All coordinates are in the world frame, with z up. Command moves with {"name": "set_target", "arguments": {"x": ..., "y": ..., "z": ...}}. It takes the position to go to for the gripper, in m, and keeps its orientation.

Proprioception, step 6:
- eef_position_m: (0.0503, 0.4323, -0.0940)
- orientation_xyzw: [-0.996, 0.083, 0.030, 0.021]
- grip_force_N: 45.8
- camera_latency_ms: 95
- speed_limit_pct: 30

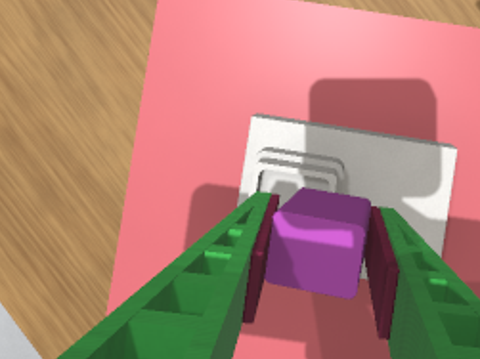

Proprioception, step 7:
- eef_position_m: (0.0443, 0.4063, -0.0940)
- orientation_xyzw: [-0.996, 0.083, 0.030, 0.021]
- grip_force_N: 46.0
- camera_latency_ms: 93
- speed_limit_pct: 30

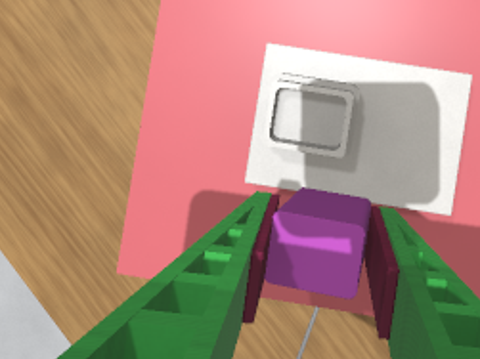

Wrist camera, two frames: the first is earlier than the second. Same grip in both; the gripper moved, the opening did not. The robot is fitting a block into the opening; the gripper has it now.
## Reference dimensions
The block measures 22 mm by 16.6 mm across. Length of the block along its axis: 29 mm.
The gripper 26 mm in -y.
{"name": "set_target", "arguments": {"x": 0.0443, "y": 0.3803, "z": -0.0940}}
